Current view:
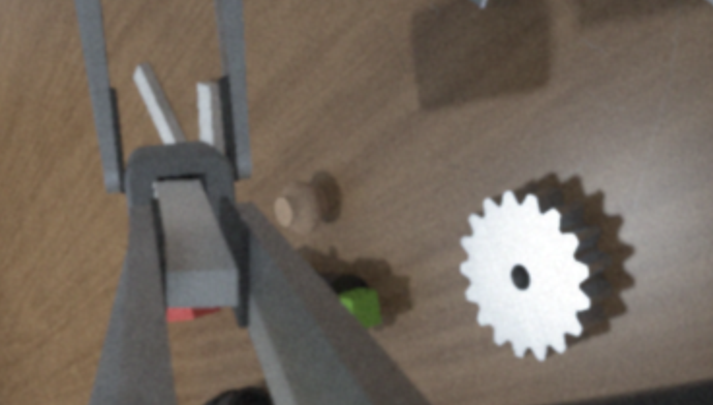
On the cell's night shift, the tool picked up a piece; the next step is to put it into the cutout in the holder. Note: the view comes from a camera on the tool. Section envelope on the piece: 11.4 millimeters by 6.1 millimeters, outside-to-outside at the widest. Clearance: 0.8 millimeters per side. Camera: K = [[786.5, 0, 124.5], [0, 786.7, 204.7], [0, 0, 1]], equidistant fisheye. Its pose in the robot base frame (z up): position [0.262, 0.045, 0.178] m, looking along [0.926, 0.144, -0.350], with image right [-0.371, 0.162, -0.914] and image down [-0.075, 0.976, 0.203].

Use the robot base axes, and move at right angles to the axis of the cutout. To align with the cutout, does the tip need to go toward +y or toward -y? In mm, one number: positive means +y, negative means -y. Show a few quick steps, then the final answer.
Move to the right ≈ 2.1 mm, along [-0.39, 0.16, -0.91]
Move toward the bottom of the picture ≈ 0.1 mm, along [0.06, 0.99, 0.15]
y: 2.1 × 0.16 + 0.1 × 0.99 = 0.4 mm
Answer: 0.4

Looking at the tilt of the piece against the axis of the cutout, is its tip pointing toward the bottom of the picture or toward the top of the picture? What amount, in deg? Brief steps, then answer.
Tip at (177, 193)
50 mm back along its center line: (190, 245)
If it were straight, that would be at (189, 227)
The difference has a component of 17.8 px toward the bottom of the picture
At about 5.12 px/mm, that's 17.8 / 5.12 = 3.5 mm
Its back end leans asin(3.5 / 50) = 4° that way, so its tip points toward the top of the picture
Answer: Up, 4°

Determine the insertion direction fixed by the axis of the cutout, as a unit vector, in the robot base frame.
[0.92, 0.00, -0.39]

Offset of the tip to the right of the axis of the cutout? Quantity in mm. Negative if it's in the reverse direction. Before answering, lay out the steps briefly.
Tip at (177, 193), cutout at (183, 188)
Gap along the axis ≈ 8.6 mm
Pushed straight in, it lands at (175, 188)
Its miss has a component of 7.7 px to the left
Scale that way ≈ 3.77 px/mm
Offset = 7.7 / 3.77 = 2.0 mm
Answer: -2.0

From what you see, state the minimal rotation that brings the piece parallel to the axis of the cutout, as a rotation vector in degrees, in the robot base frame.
[2, 0, 4]

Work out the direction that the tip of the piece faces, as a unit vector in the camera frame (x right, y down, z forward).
[0.01, -0.22, 0.98]

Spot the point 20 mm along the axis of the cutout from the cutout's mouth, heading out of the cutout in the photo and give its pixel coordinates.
(187, 199)

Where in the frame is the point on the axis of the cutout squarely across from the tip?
(185, 193)
